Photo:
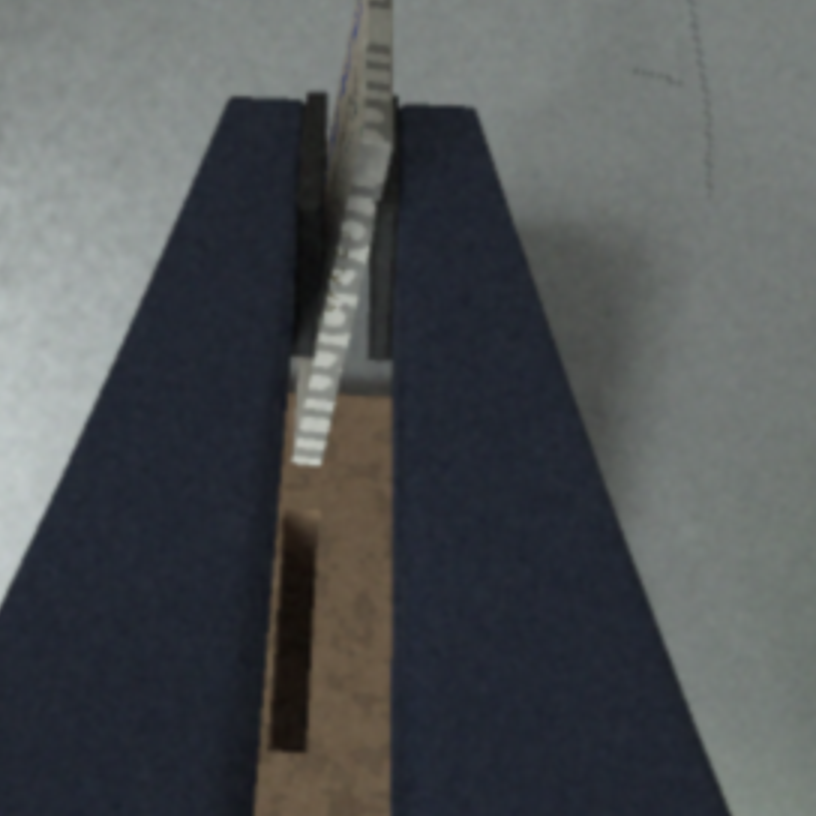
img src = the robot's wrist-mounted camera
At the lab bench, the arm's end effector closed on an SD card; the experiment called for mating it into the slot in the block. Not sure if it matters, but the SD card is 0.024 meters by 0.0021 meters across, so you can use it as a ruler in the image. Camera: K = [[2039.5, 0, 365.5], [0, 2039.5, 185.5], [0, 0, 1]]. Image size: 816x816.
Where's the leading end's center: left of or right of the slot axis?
right
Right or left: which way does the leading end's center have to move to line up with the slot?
left
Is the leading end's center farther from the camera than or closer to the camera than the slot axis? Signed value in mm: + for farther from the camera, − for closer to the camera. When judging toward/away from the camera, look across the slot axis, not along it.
+8
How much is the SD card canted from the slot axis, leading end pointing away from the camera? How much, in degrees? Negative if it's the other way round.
-3
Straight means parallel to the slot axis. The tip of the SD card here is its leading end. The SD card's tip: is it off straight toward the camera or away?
Toward, by 3°.
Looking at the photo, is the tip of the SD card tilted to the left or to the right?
To the left.
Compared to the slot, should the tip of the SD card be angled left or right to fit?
Right.
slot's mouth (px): (294,624)
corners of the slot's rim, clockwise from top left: (283,508), (319,510), (307,753), (267,751)
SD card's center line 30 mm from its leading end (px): (374,59)
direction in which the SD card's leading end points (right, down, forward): [-0.16, 0.76, 0.63]
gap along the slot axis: 26 mm
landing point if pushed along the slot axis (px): (306,552)
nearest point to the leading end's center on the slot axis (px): (298,428)
